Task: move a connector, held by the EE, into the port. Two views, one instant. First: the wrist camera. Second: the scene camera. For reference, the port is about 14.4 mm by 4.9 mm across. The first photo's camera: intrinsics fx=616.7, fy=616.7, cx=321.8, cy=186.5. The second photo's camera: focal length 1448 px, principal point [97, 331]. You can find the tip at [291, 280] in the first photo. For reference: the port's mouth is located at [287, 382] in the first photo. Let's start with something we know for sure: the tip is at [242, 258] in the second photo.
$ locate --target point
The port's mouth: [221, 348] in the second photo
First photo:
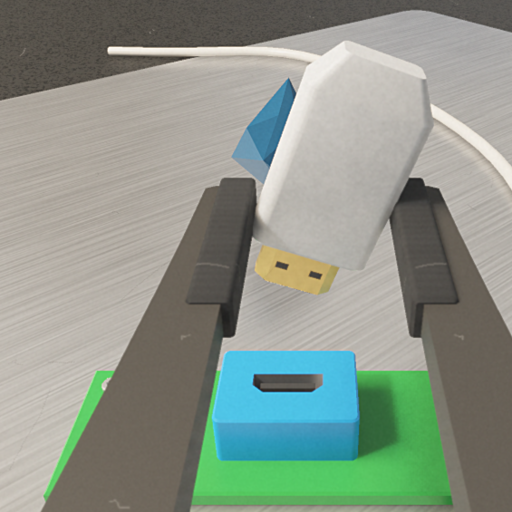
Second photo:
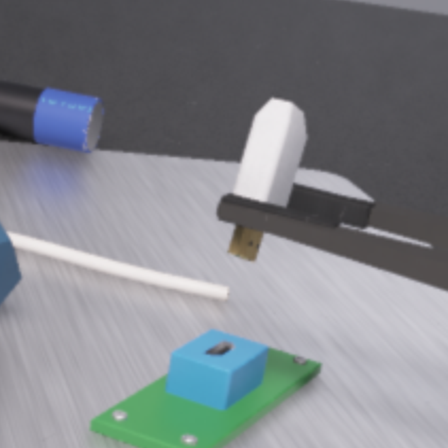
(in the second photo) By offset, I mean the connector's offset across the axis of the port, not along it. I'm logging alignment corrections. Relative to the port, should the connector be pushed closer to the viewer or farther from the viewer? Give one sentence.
It should be pushed closer to the viewer.

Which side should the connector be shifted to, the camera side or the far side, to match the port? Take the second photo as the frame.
The camera side, 1 mm.

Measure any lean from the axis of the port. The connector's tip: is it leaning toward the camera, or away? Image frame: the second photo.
toward

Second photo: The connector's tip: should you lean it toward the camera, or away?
away

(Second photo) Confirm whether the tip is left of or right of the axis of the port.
Right

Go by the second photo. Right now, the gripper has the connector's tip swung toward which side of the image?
Left

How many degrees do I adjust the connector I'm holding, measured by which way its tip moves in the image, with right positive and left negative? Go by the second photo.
6.4°
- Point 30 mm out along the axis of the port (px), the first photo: [283, 264]
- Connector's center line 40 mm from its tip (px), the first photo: [375, 81]
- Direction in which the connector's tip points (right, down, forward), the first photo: [-0.34, 0.82, 0.46]
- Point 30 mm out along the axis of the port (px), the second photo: [238, 248]
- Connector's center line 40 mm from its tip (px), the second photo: [283, 119]
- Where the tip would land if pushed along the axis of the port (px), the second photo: [226, 348]
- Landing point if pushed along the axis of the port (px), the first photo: [294, 386]

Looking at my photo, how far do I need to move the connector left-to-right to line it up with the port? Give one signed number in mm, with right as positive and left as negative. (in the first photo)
-1 mm

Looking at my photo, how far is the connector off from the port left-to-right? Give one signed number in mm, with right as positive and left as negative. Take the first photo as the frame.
+1 mm
